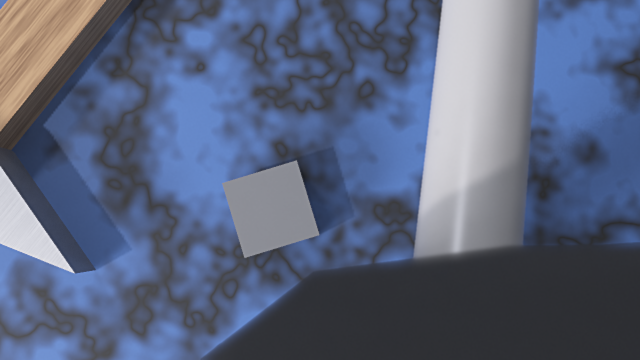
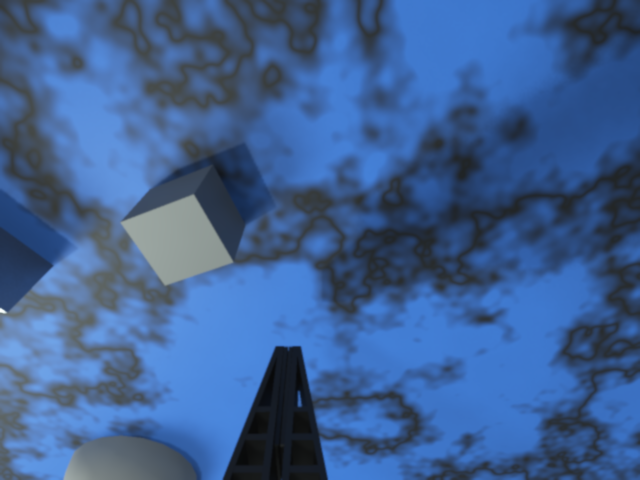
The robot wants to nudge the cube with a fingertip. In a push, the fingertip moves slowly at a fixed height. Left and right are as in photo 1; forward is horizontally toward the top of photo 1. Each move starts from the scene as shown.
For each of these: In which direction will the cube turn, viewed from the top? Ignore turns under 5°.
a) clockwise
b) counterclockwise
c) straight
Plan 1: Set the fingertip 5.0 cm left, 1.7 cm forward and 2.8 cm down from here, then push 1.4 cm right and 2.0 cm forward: b
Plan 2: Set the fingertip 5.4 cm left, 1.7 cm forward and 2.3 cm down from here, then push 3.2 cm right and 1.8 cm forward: b
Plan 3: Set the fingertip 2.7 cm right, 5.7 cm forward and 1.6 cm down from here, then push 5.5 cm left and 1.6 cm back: a
